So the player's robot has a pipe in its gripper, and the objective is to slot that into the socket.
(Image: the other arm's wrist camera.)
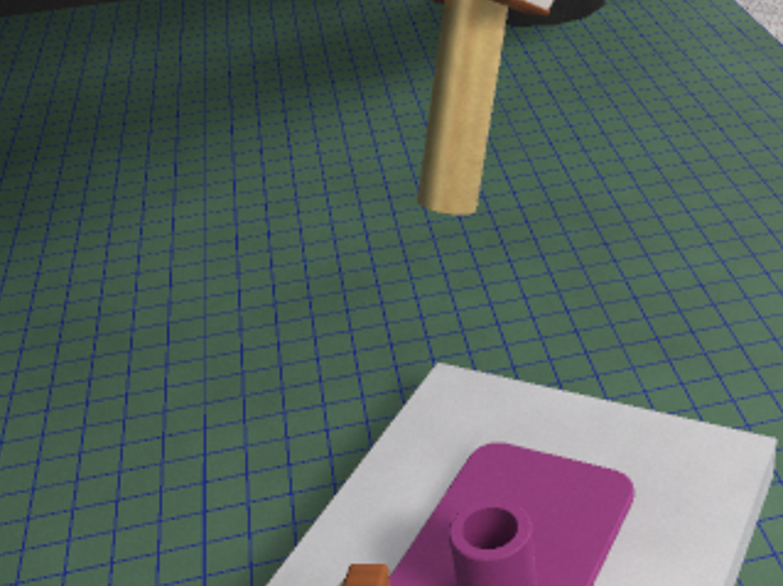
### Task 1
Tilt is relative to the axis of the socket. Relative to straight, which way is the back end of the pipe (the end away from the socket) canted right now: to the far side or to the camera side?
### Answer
Far side
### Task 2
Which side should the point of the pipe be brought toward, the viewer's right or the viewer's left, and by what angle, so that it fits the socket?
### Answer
The viewer's right, 15°
